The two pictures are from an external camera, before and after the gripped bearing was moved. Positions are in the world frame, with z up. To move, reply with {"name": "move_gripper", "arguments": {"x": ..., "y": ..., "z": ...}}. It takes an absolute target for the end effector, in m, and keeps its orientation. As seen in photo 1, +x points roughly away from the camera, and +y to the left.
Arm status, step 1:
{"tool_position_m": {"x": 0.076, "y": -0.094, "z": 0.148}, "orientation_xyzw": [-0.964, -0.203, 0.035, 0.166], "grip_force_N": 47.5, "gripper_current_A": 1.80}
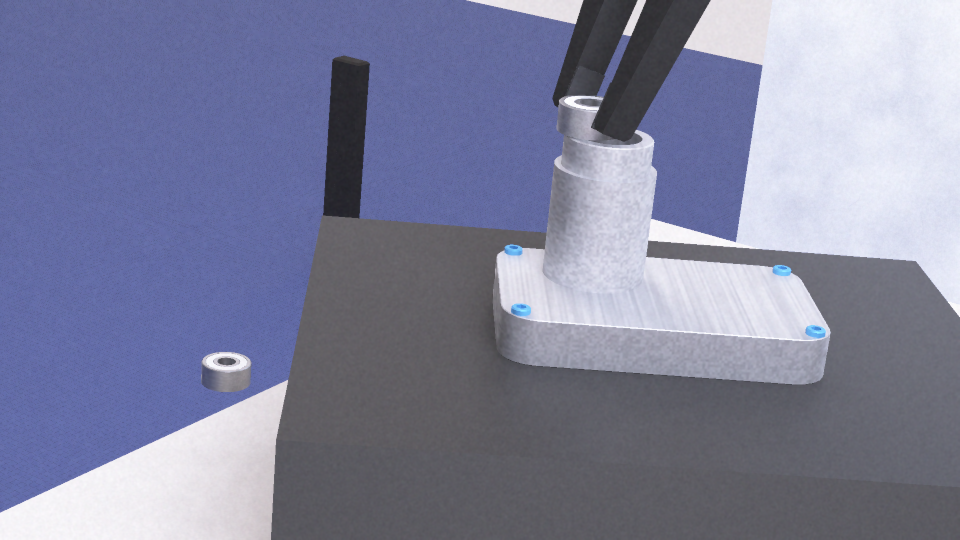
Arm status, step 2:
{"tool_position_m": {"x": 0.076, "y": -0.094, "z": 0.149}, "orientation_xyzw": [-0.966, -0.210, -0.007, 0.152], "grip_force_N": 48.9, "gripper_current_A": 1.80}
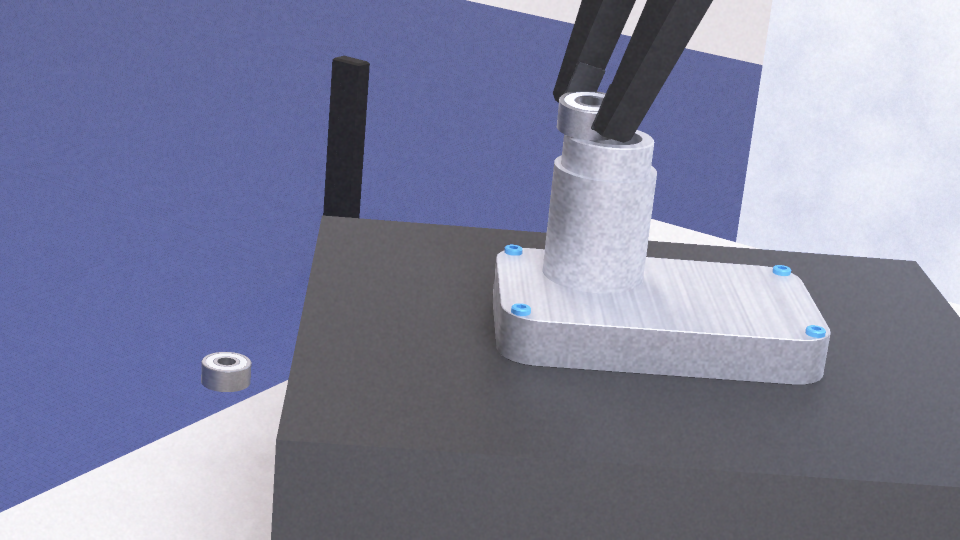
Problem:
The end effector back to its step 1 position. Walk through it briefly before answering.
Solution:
Now at {"x": 0.076, "y": -0.094, "z": 0.149}
Move by {"x": 0.000, "y": 0.000, "z": -0.001}
x: 0.076 + 0.000 = 0.076
y: -0.094 + 0.000 = -0.094
z: 0.149 - 0.001 = 0.148
Answer: {"name": "move_gripper", "arguments": {"x": 0.076, "y": -0.094, "z": 0.148}}
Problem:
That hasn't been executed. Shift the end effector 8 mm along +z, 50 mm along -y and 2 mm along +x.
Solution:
{"name": "move_gripper", "arguments": {"x": 0.078, "y": -0.144, "z": 0.157}}
